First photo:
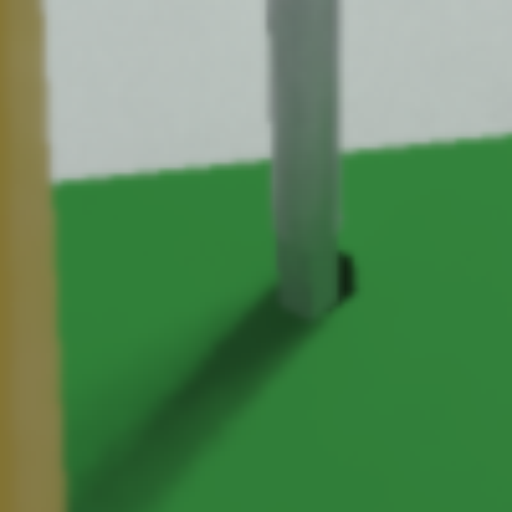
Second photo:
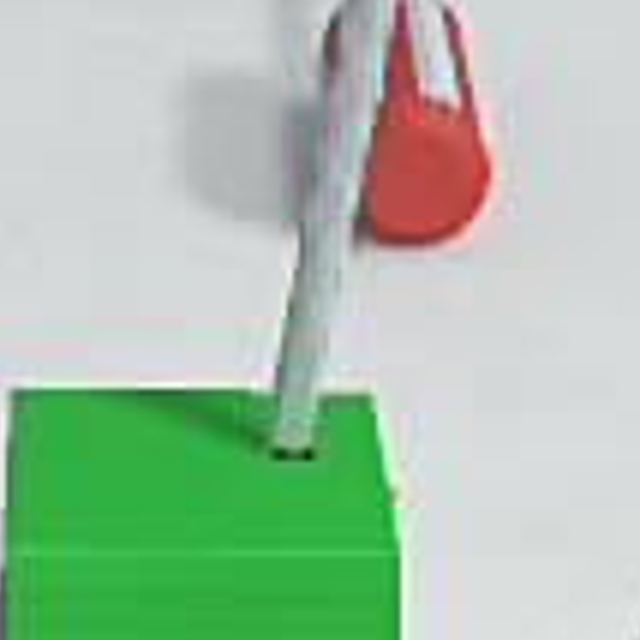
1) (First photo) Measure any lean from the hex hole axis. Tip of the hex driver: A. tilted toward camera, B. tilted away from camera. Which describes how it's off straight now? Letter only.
A
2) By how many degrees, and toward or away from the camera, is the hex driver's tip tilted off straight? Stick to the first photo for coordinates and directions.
9.7 degrees, toward the camera.
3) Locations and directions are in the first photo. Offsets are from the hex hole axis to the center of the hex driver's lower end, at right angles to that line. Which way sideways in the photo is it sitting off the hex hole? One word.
left
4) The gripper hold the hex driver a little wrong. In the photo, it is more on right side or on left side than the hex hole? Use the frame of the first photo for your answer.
Left side
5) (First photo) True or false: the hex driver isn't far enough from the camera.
True
